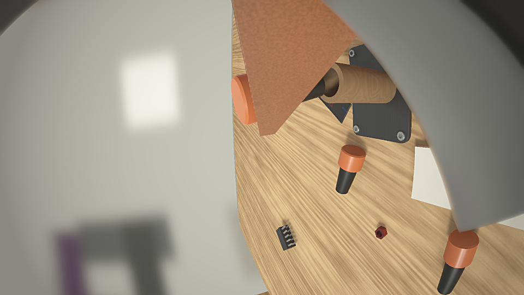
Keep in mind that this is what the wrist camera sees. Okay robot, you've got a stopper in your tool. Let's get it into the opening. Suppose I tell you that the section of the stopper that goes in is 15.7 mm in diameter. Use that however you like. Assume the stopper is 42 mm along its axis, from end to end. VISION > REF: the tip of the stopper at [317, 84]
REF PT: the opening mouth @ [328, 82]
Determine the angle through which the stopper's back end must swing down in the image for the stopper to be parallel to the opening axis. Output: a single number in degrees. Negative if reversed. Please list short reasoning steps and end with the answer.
Tip at [317, 84]
30 mm back along its center line: [263, 95]
If it were straight, that would be at [262, 84]
The difference has a component of 10.9 px down in the image
At about 2.24 px/mm, that's 10.9 / 2.24 = 4.9 mm
Its back end leans asin(4.9 / 30) = 9° that way, so its tip points up in the image
Answer: -9

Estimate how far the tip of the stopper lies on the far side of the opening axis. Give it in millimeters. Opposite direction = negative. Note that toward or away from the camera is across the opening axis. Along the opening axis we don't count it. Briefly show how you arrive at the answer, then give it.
Tip at [317, 84], opening at [328, 82]
Gap along the axis ≈ 9.5 mm
Pushed straight in, it lands at [331, 85]
Its miss has a component of 2.5 px towards the camera
Scale that way ≈ 1.2 px/mm
Offset = 2.5 / 1.2 = 2.1 mm
Answer: -2.1
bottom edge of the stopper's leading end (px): [318, 96]
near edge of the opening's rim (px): [339, 82]
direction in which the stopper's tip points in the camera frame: [0.92, -0.29, 0.27]
